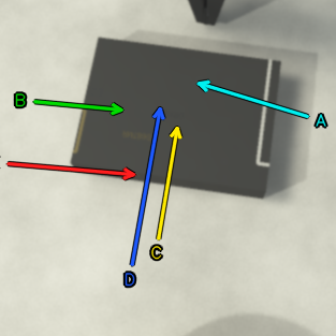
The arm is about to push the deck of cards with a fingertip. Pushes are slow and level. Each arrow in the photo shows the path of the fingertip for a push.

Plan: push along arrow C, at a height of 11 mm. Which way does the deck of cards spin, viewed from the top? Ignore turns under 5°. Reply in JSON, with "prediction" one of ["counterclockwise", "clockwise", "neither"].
{"prediction": "neither"}
